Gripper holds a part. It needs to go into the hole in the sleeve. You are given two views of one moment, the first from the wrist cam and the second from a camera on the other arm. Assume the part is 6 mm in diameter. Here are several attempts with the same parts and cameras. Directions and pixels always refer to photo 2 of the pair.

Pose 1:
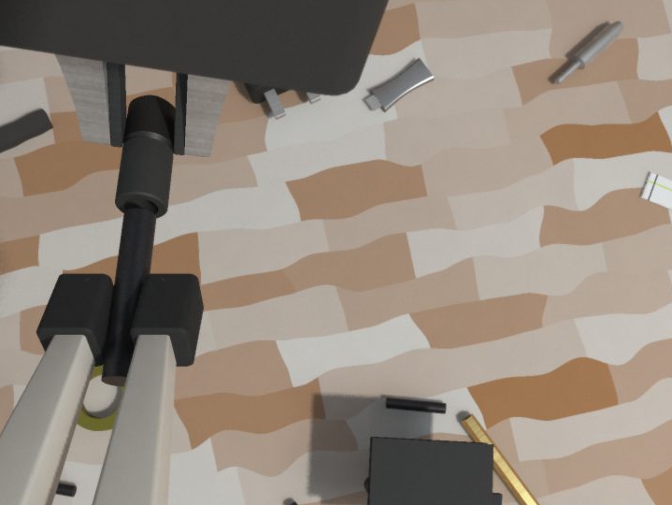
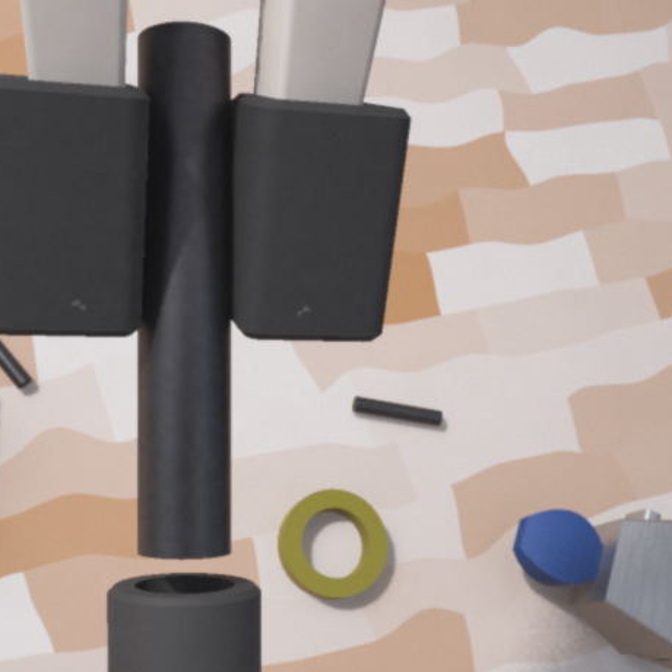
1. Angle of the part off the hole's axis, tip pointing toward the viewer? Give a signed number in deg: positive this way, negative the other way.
0.0
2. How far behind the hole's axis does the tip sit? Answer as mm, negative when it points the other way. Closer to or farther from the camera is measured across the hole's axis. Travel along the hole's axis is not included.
0
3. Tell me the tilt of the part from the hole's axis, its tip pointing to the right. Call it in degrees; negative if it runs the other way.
0.0
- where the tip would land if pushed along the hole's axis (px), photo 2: (184, 584)
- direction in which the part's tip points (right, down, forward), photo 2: [0.00, 1.00, 0.00]

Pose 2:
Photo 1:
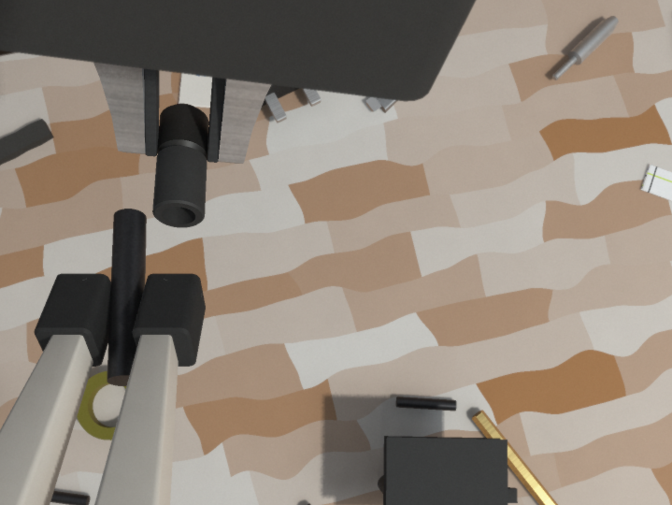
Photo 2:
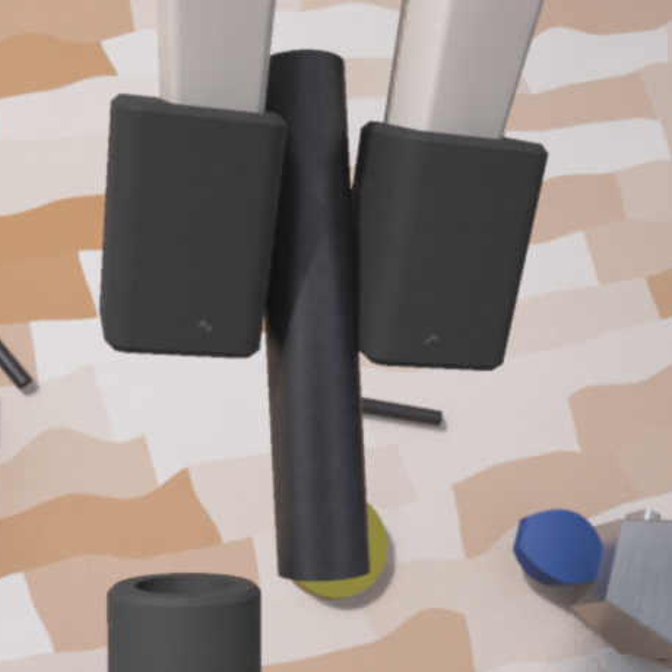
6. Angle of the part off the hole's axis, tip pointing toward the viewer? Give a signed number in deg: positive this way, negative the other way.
-0.8
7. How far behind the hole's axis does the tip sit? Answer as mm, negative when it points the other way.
1
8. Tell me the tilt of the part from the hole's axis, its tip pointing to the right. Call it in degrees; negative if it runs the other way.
3.0
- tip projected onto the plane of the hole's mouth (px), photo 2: (323, 581)
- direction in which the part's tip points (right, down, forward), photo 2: [0.05, 1.00, 0.02]

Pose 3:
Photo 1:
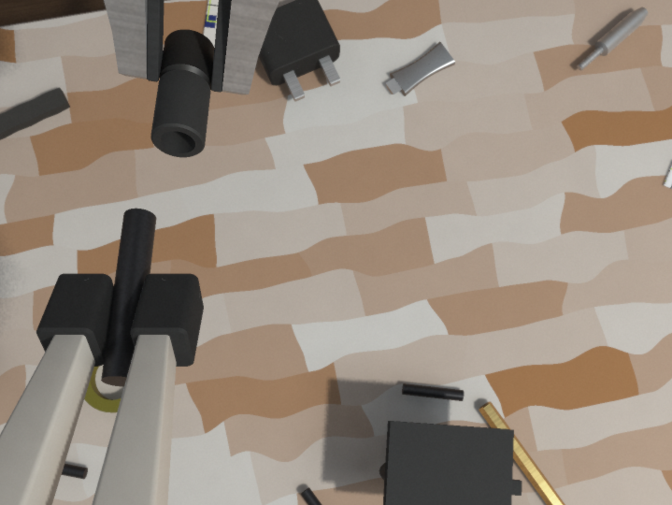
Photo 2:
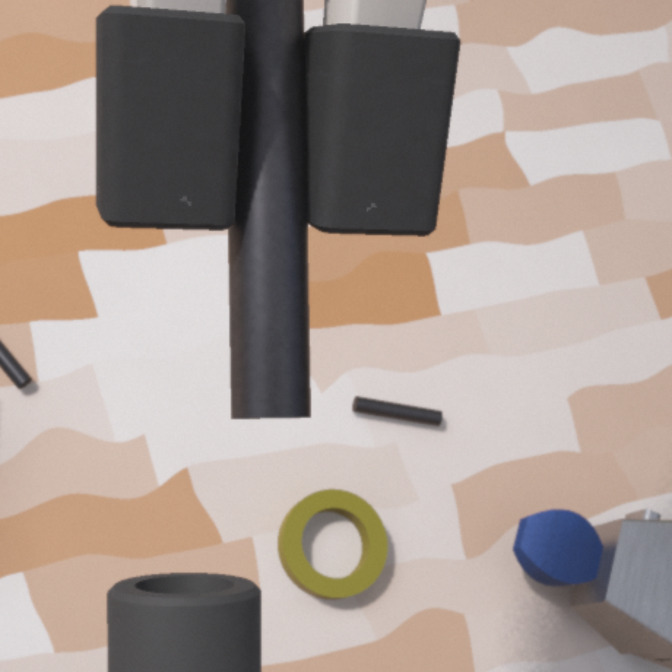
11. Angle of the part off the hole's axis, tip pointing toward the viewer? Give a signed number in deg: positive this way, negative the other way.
0.3
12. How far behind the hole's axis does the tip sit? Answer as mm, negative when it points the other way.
10
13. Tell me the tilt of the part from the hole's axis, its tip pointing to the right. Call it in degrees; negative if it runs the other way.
1.0
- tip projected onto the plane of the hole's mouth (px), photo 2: (271, 559)
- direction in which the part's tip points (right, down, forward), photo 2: [0.02, 1.00, 0.00]
